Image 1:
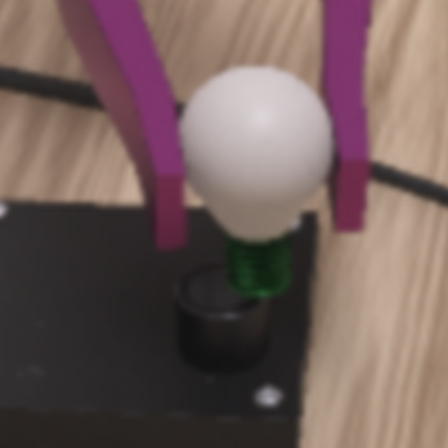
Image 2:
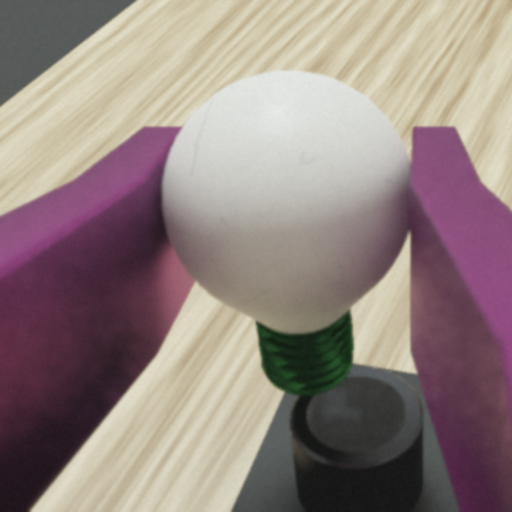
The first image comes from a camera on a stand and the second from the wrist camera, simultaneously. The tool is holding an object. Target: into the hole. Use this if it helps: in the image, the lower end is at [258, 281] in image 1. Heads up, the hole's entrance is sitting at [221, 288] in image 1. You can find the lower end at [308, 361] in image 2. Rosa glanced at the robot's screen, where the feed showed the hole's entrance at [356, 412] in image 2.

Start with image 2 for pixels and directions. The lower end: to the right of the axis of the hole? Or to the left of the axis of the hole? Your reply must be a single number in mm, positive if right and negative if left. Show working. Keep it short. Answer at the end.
Lower end at [308, 361], hole at [356, 412]
Gap along the axis ≈ 4.3 mm
Pushed straight in, it lands at [310, 384]
Its miss has a component of 44.0 px left
Scale that way ≈ 7.89 px/mm
Offset = 44.0 / 7.89 = 5.6 mm
=> -5.6
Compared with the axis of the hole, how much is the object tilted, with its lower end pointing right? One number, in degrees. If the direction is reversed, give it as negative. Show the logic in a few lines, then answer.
Lower end at [308, 361]
30 mm back along its center line: [288, 180]
If it were straight, that would be at [291, 166]
The difference has a component of 3.6 px left
At about 9.21 px/mm, that's 3.6 / 9.21 = 0.4 mm
Its top leans asin(0.4 / 30) = 1° that way, so its lower end points right
=> 1
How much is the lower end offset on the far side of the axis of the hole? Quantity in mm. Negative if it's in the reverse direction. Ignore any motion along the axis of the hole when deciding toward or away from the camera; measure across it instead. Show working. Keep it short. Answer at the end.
Image 2: lower end at [308, 361], hole at [356, 412]
Image 1: lower end at [258, 281], hole at [221, 288]
Let g be the gap along the axis, d the offset away from image 2's camera, and s the offset to the right in image 2
s ≈ -5.6 mm
In image 2 it looks 6.8 mm out along the axis: 0.67 g + 0.74 d + 0.02 s = 6.8
In image 1 it looks 1.1 mm out along the axis: 0.81 g - 0.57 d - 0.14 s = 1.1
Solving: g = 4.3 mm, d = 5.5 mm
=> 5.5
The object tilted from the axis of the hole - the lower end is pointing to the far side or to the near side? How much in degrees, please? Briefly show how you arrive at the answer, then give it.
If it were straight, the object would be seen about 45° from end-on
It's seen about 40° from end-on
Its top leans 45 - 40 = 5° to the near side, so its lower end points to the far side
=> Far side, 5°
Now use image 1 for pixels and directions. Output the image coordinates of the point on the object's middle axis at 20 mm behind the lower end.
[256, 183]
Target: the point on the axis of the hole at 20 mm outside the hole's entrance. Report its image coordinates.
[219, 196]
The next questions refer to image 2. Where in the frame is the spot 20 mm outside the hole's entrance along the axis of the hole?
[350, 292]
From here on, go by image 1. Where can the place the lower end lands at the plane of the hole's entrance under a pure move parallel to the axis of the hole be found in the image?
[259, 300]
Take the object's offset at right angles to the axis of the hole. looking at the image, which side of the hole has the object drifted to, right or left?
right
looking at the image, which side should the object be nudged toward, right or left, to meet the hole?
left
